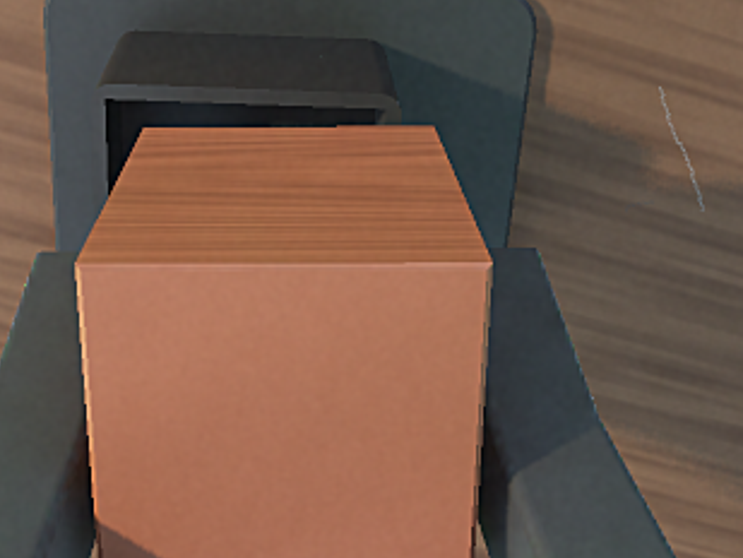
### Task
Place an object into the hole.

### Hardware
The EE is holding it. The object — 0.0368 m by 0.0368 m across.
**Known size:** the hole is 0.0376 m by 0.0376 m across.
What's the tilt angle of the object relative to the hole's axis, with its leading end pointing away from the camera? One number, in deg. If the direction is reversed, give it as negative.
5
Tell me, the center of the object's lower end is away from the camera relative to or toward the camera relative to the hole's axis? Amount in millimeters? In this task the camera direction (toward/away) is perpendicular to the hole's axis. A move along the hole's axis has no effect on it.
Toward, 1 mm
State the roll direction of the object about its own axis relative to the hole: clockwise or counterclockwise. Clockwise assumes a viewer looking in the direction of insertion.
Counterclockwise
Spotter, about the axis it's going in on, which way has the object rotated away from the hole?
Counterclockwise
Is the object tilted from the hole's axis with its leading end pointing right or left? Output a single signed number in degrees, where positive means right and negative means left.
1
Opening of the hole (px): (242, 231)
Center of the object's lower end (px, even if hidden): (289, 261)
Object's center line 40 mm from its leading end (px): (285, 401)
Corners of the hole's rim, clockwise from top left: (104, 98), (386, 109), (366, 351), (112, 342)
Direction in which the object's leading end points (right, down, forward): [0.02, -0.36, 0.93]
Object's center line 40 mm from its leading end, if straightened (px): (289, 433)
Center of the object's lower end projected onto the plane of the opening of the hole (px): (289, 230)
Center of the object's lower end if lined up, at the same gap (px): (240, 263)
